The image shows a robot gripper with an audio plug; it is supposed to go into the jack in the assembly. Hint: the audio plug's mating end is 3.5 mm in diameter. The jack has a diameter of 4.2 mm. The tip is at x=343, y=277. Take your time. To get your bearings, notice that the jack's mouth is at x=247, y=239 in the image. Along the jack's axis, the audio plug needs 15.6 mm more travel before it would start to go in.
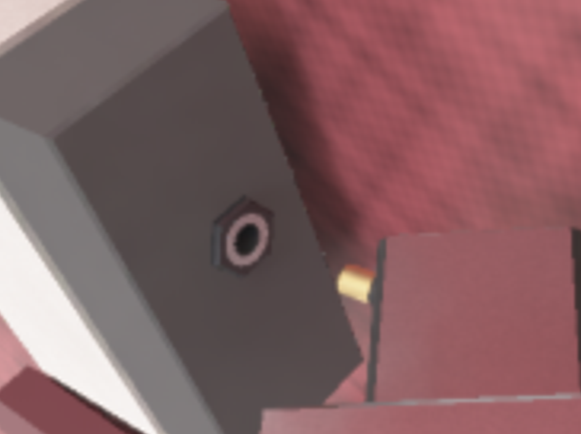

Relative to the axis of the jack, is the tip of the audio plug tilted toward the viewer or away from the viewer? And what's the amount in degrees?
Can't tell exactly from this view: probably between 19 degrees toward and 15 degrees away. I'd look again from closer, or from another side.
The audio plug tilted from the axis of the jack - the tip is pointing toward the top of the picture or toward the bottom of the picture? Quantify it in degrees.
Hard to tell from this view: probably between 12 degrees up and 19 degrees down. I'd look again from closer, or from another side.
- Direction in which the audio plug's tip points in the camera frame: [-0.90, -0.31, 0.31]
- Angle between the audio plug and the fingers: 64 degrees
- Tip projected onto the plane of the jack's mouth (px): x=246, y=235
